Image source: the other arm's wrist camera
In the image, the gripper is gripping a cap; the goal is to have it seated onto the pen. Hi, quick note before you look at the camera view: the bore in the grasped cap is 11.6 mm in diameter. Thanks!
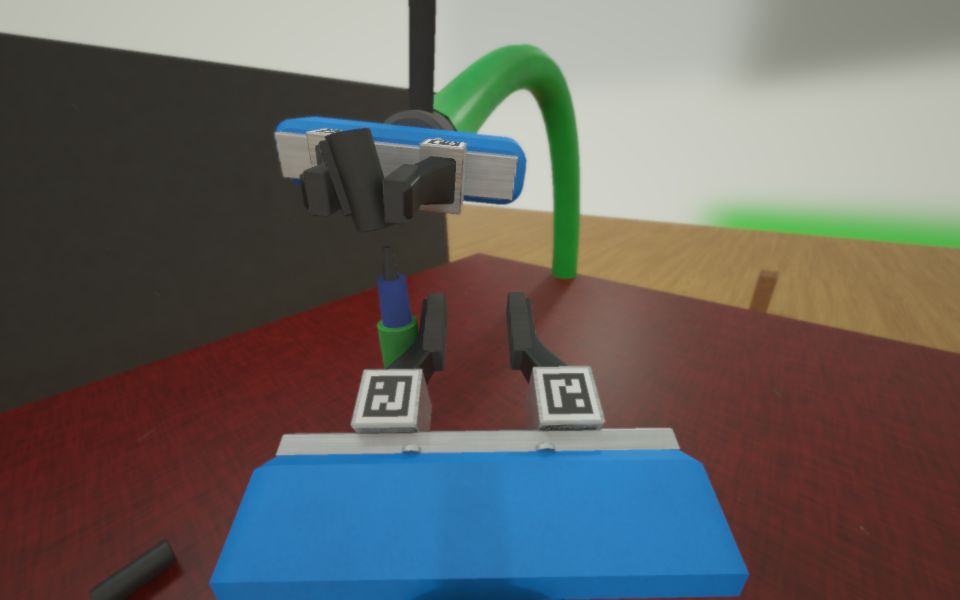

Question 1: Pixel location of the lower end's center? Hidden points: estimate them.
(377,226)
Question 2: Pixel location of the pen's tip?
(386,246)
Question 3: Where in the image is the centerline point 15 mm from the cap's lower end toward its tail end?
(363,181)
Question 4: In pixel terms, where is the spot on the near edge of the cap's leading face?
(377,229)
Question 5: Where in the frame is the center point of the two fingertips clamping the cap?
(355,198)
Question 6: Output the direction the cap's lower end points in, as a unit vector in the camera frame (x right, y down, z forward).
[0.19, 0.90, 0.39]
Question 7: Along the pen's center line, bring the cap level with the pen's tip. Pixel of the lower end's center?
(379,243)
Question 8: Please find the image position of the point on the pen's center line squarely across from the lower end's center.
(384,229)
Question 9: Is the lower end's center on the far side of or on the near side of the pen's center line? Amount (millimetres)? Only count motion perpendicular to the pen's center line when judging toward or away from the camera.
Far side, 5.5 mm
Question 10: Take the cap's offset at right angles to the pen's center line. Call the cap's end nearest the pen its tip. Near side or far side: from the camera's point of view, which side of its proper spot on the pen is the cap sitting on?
Far side
